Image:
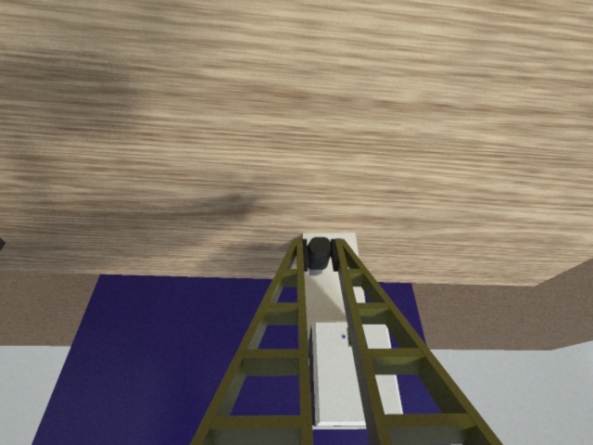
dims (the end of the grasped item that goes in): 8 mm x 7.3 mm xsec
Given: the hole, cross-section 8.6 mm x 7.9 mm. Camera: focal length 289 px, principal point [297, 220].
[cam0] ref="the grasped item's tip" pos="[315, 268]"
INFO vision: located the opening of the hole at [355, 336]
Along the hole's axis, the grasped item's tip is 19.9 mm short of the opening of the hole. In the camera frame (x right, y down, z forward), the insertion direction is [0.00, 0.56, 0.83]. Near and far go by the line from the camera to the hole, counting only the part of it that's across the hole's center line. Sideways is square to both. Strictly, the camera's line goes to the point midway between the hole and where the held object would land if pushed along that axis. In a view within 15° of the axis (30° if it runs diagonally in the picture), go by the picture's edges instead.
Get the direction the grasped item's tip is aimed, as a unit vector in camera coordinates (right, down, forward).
[-0.02, 0.49, 0.87]
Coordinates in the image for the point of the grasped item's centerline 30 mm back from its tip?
[319, 247]
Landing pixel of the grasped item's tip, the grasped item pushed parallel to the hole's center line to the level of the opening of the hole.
[313, 282]
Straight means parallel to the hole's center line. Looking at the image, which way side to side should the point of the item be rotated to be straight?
Right
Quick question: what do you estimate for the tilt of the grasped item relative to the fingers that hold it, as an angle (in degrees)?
62°
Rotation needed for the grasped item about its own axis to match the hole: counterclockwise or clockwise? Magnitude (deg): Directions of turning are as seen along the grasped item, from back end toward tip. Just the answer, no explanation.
0°
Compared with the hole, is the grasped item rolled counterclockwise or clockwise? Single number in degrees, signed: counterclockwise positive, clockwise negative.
0
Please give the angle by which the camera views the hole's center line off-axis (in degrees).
16°
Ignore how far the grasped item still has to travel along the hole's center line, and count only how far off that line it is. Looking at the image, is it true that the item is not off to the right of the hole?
Yes
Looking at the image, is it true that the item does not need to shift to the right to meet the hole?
No
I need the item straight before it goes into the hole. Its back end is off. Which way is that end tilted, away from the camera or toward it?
Toward the camera.
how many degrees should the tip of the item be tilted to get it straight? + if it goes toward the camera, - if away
+4°
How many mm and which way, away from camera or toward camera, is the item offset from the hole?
21 mm away from the camera.
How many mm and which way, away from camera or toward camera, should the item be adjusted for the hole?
21 mm toward the camera.
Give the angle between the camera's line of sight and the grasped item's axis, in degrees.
20°
